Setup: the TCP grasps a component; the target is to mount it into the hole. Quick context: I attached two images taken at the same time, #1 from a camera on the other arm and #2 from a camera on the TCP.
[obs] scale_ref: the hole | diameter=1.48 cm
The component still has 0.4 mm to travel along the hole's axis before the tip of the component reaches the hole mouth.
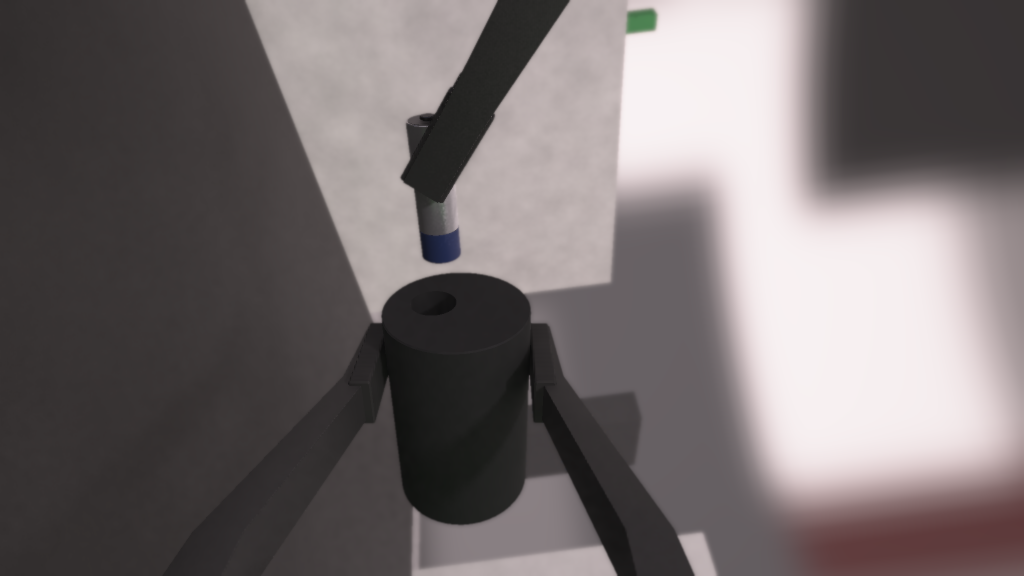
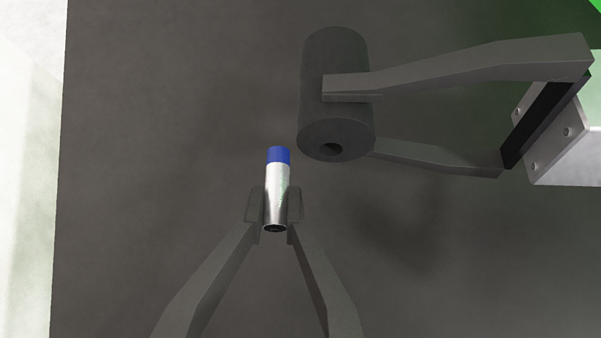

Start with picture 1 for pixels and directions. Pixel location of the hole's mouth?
[433, 302]
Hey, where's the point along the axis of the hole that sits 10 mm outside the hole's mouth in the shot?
[431, 275]
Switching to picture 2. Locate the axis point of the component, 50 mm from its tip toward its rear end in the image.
[275, 228]
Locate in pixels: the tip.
[278, 151]
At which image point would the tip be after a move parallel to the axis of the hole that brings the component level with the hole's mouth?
[278, 150]
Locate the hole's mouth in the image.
[330, 149]
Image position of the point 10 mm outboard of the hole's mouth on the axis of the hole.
[330, 163]
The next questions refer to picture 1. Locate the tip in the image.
[441, 255]
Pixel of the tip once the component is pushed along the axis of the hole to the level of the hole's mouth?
[441, 256]
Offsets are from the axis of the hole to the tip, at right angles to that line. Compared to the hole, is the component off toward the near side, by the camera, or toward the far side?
Toward the far side, 32 mm.
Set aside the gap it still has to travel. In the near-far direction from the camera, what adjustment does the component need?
Move it nearer the camera.
